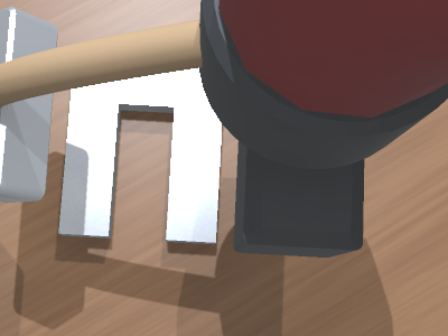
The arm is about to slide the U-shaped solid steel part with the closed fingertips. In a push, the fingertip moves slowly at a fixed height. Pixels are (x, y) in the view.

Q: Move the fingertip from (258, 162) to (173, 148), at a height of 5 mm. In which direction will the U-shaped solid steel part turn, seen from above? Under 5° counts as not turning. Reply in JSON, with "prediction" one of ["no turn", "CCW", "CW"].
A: {"prediction": "no turn"}
